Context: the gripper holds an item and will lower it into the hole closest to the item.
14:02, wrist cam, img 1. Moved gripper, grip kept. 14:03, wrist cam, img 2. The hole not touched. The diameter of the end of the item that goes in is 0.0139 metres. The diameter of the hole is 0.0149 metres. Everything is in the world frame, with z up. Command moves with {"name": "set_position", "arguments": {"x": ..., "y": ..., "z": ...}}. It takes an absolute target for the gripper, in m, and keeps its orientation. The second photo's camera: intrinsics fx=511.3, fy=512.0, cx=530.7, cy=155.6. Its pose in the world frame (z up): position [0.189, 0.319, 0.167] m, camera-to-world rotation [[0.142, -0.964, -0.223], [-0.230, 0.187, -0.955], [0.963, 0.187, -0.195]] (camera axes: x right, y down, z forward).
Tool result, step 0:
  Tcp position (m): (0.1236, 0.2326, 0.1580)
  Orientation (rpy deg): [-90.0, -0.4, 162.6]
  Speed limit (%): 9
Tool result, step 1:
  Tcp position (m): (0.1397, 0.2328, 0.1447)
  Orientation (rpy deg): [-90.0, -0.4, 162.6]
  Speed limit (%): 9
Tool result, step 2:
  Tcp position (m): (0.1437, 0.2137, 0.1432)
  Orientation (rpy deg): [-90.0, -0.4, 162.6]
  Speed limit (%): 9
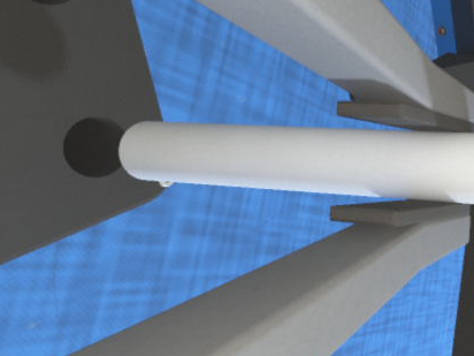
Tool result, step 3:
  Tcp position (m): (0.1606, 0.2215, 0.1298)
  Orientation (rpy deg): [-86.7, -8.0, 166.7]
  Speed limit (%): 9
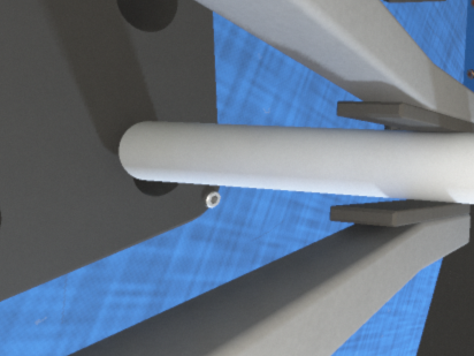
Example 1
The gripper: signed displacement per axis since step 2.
(0.0169, 0.0078, -0.0134)
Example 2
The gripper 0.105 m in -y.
{"name": "set_position", "arguments": {"x": 0.1606, "y": 0.1165, "z": 0.1298}}
